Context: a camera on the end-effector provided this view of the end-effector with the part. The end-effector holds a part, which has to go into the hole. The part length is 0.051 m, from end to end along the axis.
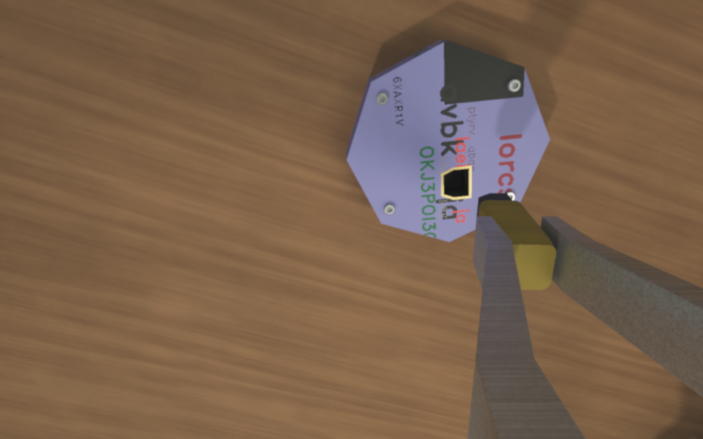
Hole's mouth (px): (456, 183)
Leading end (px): (491, 207)
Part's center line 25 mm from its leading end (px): (506, 232)
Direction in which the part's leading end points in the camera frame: [0.07, -0.37, 0.93]
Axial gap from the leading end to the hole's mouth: 27.1 mm
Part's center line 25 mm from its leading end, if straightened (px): (515, 233)
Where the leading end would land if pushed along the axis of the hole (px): (471, 186)
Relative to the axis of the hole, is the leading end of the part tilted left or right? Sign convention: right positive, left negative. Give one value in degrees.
6.7
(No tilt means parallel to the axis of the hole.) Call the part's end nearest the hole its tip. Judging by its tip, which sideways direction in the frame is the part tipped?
Right
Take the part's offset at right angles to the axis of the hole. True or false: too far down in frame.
True
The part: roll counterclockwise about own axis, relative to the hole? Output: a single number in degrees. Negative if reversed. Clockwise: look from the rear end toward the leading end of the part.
-4.7
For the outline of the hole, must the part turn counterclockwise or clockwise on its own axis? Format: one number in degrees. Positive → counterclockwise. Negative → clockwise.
4.7
